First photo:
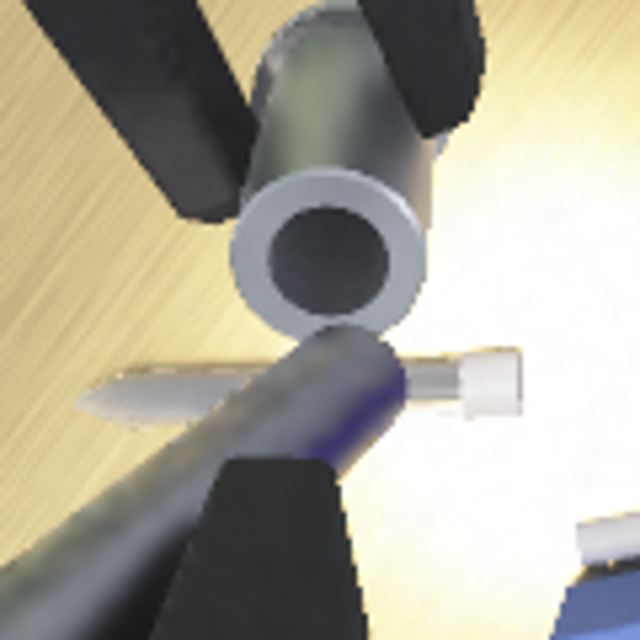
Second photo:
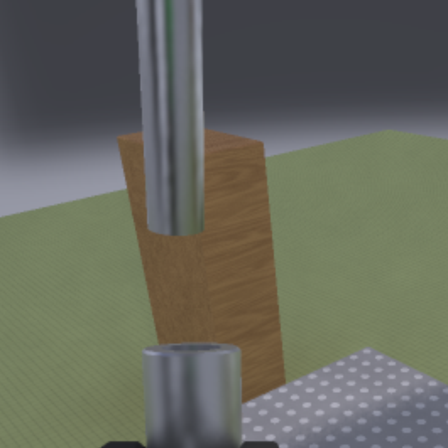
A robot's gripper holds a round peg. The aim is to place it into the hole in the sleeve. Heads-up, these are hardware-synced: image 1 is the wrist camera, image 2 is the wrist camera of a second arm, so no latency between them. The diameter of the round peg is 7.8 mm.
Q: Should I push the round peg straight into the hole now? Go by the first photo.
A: Not yet. Swing the round peg's rear end 13.4° to the right and 12.8° away from the viewer, pivoting on its leading end. Move the round peg 2 mm to the left. Then push it straight in.
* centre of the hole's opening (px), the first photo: (328, 262)
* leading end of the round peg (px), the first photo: (347, 384)
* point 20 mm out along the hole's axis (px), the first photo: (306, 401)
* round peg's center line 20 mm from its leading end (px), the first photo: (249, 471)
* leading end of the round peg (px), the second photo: (176, 228)
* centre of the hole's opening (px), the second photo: (191, 347)
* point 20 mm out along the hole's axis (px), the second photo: (186, 203)
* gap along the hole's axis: 17 mm
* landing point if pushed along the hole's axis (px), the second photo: (181, 346)
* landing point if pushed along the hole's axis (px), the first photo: (361, 269)
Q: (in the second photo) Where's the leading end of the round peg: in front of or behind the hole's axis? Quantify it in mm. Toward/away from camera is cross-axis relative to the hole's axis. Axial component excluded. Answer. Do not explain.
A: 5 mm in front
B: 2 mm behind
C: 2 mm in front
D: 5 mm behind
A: B
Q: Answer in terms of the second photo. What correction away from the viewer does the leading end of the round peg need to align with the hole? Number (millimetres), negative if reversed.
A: -2
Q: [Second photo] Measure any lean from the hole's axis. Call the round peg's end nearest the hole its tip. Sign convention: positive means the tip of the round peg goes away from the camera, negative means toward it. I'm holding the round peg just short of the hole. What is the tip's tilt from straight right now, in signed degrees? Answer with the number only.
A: 18.5
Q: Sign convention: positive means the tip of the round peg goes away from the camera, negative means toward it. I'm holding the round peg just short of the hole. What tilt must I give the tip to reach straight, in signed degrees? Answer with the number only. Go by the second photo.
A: -18.5
